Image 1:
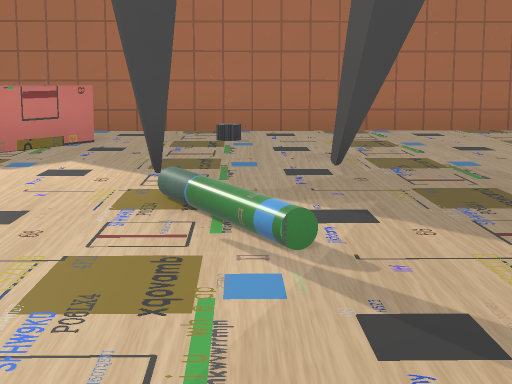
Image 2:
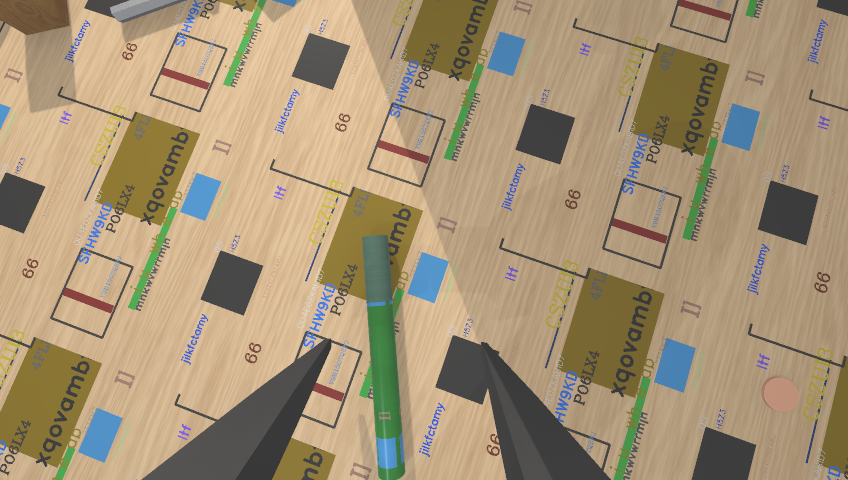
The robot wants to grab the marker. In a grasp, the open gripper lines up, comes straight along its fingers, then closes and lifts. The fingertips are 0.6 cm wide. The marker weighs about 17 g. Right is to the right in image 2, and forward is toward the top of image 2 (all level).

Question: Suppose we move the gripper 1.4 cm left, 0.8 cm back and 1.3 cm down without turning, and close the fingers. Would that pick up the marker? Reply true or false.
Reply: true
